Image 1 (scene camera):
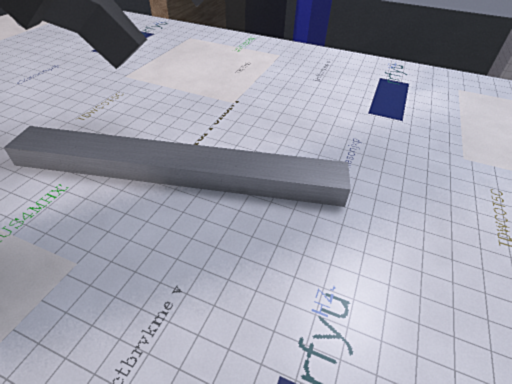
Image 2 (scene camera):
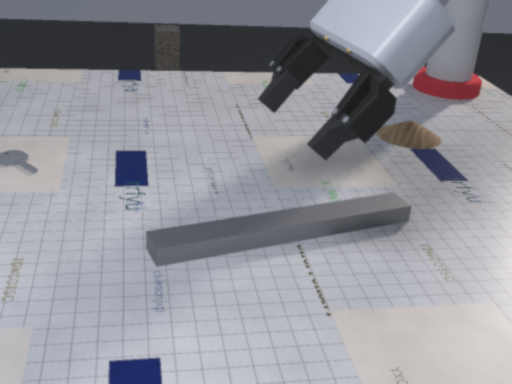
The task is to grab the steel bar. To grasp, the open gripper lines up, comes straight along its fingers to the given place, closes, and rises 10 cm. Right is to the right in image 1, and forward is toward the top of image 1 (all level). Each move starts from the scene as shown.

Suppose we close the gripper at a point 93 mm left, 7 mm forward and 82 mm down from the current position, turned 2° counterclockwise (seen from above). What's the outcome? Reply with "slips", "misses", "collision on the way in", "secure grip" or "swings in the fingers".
swings in the fingers

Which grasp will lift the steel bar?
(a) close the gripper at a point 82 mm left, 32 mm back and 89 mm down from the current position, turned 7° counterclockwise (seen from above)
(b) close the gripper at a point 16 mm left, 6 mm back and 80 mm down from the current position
(b)

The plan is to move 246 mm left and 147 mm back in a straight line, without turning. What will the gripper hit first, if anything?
Nothing

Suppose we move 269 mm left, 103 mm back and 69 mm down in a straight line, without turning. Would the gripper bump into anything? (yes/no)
no

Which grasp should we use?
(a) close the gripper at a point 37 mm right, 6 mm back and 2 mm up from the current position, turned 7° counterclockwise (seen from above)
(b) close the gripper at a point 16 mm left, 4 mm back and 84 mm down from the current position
(b)

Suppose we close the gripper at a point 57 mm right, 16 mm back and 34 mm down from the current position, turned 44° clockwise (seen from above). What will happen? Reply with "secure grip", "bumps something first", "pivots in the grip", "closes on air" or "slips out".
closes on air

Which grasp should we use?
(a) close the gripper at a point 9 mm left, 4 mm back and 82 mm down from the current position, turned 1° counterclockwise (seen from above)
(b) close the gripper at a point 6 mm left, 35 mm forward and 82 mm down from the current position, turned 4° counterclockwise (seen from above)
(a)

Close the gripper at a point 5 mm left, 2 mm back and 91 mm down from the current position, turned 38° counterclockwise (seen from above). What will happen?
A finger hits the table on the way in.
